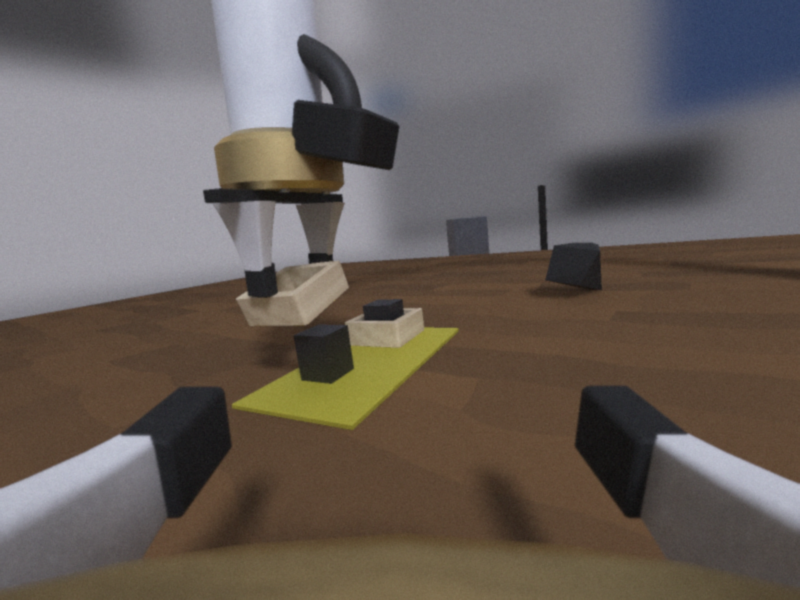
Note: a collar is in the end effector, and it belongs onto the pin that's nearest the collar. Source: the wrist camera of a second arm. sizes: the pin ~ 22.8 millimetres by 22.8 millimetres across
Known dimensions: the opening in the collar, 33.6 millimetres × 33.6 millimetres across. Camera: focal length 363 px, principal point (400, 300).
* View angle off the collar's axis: 70.2°
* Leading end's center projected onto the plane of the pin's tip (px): (304, 329)

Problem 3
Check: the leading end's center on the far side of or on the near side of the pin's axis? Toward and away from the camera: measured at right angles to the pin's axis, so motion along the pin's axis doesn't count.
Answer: Far side
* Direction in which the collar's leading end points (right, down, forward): [0.26, 0.88, 0.41]
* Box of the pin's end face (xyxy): [293, 324, 347, 336]

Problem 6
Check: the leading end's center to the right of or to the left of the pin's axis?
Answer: Left

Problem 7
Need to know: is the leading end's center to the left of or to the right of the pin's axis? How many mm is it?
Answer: Left, 9.4 mm

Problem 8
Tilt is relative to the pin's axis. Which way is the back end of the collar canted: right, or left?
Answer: It's canted left.

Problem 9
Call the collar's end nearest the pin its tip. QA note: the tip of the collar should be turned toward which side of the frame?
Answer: Left

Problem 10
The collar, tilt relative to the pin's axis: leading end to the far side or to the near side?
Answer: Far side
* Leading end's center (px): (300, 305)
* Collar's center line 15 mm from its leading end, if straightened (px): (296, 281)
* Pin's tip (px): (321, 330)
